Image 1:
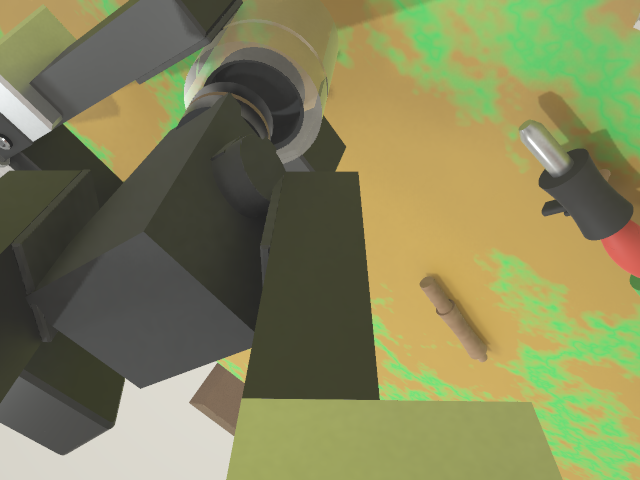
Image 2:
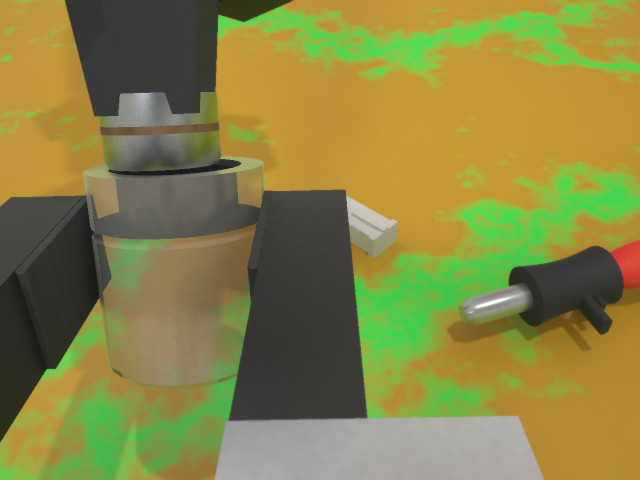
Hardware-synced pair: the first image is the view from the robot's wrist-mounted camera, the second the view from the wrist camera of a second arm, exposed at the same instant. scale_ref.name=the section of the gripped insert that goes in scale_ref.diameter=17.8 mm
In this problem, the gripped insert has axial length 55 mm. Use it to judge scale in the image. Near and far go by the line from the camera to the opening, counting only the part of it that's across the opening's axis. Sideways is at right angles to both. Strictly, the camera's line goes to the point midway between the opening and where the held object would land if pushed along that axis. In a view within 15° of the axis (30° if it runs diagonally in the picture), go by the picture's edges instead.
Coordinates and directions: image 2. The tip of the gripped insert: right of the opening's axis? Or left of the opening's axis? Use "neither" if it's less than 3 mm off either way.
neither
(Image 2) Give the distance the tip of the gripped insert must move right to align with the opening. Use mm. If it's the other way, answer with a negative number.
1.8
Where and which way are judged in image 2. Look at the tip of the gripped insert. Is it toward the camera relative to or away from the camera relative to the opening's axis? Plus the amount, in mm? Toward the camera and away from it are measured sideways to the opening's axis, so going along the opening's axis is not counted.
Toward, 4.5 mm
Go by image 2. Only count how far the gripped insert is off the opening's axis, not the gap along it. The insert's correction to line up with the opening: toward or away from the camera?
Away
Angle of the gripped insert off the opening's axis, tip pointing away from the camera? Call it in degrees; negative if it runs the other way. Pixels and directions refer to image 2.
-1.2
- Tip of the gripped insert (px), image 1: (232, 119)
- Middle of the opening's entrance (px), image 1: (252, 109)
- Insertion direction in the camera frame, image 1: [0.13, -0.68, 0.72]
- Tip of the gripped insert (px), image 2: (164, 164)
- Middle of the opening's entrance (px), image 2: (176, 166)
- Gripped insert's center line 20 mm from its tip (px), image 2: (152, 31)
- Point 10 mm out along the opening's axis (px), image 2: (171, 104)
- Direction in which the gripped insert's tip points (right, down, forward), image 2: [0.03, 0.97, 0.23]
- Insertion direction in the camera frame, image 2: [0.02, 0.97, 0.25]
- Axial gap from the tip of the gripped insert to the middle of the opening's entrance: 0.8 mm
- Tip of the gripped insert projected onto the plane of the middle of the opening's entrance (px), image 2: (165, 170)
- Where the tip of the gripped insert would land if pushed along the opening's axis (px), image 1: (233, 117)
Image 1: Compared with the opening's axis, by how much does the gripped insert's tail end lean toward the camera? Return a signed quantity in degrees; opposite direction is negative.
1.2
